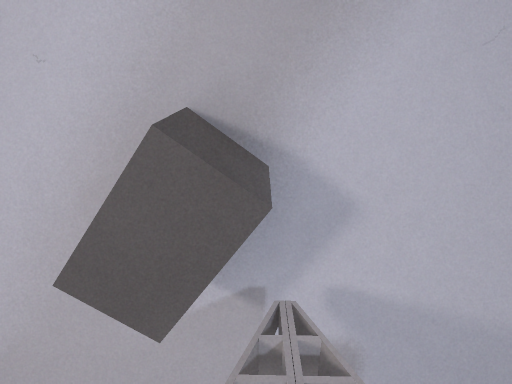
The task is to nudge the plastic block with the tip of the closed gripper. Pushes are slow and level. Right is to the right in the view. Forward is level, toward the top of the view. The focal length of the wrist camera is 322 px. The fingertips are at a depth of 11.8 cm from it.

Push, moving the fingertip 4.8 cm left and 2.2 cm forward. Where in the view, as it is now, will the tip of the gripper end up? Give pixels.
[147, 260]

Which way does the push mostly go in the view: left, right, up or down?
left

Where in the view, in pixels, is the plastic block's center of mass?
[174, 218]

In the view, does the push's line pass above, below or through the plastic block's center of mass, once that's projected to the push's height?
Below it

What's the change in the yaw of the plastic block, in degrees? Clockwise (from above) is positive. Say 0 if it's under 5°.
40

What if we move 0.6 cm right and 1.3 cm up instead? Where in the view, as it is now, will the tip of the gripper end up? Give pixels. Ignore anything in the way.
[303, 340]

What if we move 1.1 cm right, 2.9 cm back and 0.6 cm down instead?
[308, 357]

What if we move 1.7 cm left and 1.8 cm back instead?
[238, 348]

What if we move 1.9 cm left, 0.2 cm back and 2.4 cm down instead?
[236, 277]
